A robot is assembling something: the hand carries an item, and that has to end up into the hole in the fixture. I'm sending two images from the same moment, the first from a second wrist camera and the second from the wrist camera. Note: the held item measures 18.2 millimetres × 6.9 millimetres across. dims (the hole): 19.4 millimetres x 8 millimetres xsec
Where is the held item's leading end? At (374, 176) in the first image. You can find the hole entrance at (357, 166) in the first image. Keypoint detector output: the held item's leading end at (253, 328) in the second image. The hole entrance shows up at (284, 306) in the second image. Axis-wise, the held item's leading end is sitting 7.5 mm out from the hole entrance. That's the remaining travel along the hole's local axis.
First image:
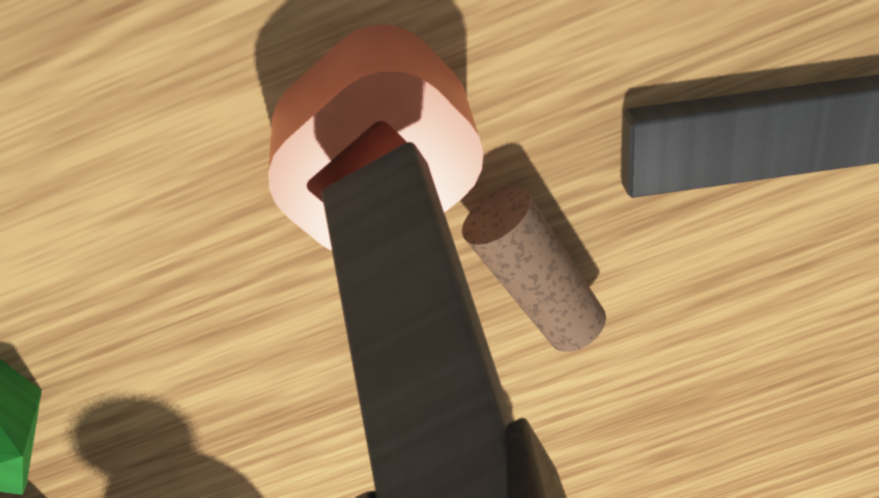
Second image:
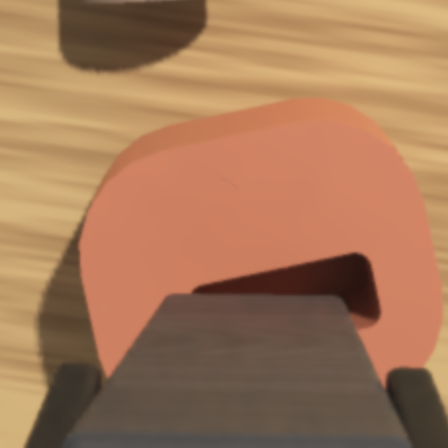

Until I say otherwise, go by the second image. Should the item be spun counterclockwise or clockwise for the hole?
Counterclockwise
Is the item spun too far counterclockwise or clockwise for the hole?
Clockwise
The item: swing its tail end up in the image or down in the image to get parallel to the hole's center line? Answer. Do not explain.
down
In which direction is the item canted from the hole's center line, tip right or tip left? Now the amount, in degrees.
right, 1.4 degrees
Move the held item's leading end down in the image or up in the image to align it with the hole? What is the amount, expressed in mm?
up, 0.5 mm
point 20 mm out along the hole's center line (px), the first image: (362, 227)
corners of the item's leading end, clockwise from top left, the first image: (324, 189), (408, 142), (423, 163), (340, 208)
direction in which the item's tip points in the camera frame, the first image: [-0.20, -0.65, 0.73]
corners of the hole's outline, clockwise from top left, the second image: (185, 288), (368, 249), (384, 324), (201, 363)
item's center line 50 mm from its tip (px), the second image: (246, 399)
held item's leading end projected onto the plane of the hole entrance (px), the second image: (252, 311)
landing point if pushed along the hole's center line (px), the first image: (371, 154)
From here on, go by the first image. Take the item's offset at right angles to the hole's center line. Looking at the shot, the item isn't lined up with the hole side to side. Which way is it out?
Right
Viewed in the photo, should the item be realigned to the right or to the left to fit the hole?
Left
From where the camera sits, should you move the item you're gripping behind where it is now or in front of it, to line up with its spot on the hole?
Behind
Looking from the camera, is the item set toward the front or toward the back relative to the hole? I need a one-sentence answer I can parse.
It is set toward the front.
